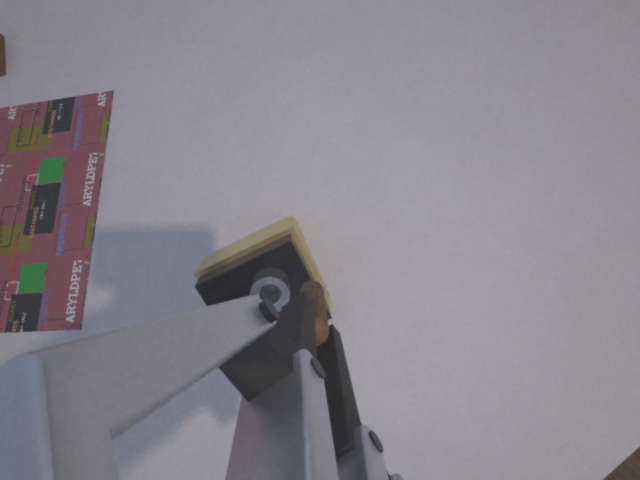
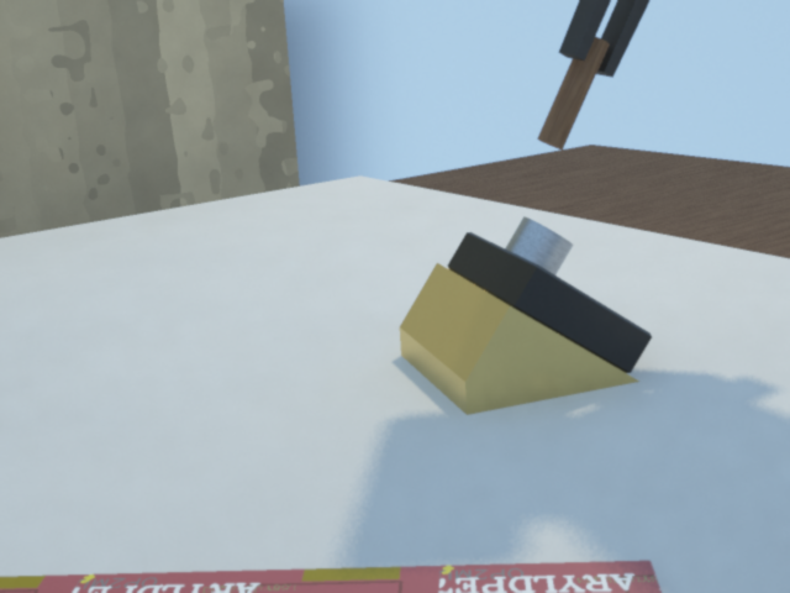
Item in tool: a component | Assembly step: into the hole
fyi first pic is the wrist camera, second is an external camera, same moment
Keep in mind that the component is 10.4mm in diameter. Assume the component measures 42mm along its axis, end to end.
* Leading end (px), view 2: [549, 144]
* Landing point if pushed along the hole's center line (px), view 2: [509, 212]
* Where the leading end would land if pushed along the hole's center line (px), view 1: [308, 267]

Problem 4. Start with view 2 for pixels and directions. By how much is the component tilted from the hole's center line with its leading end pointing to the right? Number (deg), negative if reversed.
6.6

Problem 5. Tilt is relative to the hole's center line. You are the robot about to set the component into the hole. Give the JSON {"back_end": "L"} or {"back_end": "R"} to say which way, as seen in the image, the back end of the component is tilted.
{"back_end": "L"}
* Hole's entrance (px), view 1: [269, 295]
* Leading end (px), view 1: [312, 292]
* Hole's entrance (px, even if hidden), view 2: [548, 230]
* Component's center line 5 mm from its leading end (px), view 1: [312, 295]
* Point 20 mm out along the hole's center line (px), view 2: [577, 182]

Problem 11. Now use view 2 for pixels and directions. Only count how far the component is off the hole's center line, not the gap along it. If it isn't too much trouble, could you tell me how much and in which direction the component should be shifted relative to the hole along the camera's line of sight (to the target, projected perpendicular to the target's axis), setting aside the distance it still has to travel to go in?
19.2 mm toward the camera

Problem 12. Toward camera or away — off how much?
19.2 mm away from the camera.
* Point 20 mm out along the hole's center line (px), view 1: [267, 313]

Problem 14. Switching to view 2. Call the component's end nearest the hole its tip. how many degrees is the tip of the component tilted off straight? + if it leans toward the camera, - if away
-3.3°

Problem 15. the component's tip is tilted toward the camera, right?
no
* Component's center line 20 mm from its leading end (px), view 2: [571, 94]
